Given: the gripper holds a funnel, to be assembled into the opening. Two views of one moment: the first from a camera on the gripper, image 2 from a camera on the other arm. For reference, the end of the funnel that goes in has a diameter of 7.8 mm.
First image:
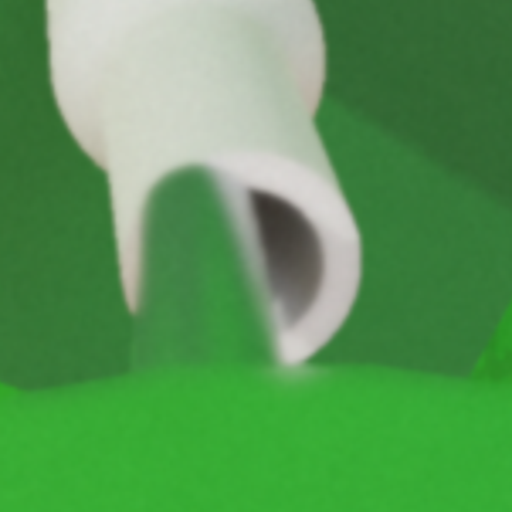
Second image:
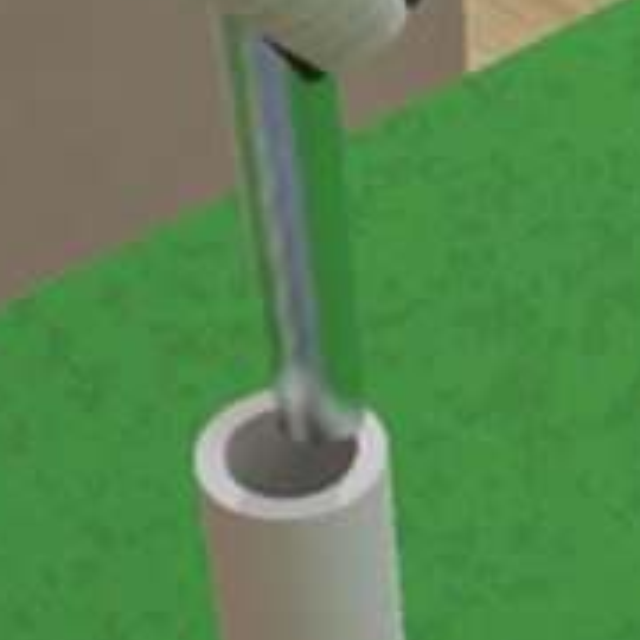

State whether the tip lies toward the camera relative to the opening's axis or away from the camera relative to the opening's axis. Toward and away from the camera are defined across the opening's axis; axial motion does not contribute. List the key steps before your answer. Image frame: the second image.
The second image: tip at (322, 414), opening at (290, 451)
The first image: tip at (197, 218), opening at (242, 267)
Let g be the gap along the axis, d the offset away from the second image's camera, and s the offset to the right in the second image
s ≈ 2.4 mm
In the second image it looks 2.3 mm out along the axis: 0.73 g + 0.68 d - 0.01 s = 2.3
In the first image it looks -1.6 mm across the axis (right is positive): -0.9 d + 0.44 s = -1.6
Solving: g = 0.4 mm, d = 3.0 mm
Answer: away

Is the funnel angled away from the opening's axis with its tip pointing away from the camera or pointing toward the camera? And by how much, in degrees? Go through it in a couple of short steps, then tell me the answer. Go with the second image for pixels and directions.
If it were straight, the funnel would be seen about 48° from end-on
It's seen about 51° from end-on
Its tail end leans 51 - 48 = 3° away from the camera, so its tip points toward the camera
Answer: 3 degrees toward
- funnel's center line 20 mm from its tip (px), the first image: (208, 374)
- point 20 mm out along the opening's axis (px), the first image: (283, 427)
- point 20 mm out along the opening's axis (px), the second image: (263, 221)
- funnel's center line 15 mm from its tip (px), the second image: (299, 238)
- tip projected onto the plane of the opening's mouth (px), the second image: (322, 418)
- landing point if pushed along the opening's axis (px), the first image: (197, 216)

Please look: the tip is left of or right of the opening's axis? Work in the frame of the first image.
left

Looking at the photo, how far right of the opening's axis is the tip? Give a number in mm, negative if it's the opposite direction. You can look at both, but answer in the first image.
-1.7
